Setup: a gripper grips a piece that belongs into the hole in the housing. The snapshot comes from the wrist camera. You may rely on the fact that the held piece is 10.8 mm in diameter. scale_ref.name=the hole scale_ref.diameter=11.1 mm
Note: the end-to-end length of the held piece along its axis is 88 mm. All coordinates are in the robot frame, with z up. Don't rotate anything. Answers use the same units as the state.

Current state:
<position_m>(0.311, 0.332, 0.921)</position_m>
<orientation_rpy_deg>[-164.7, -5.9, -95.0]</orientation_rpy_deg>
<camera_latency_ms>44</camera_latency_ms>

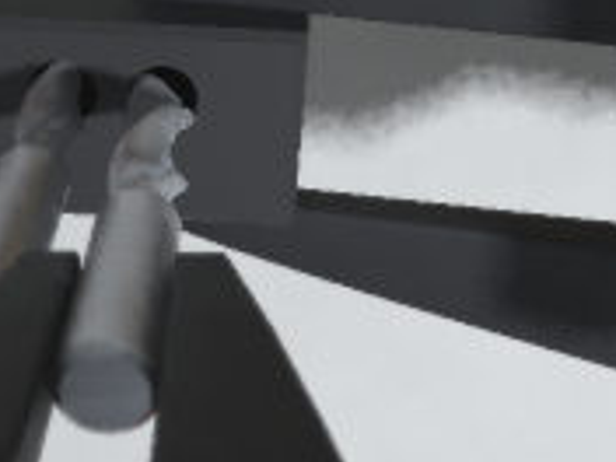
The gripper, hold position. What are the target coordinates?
(0.311, 0.332, 0.921)
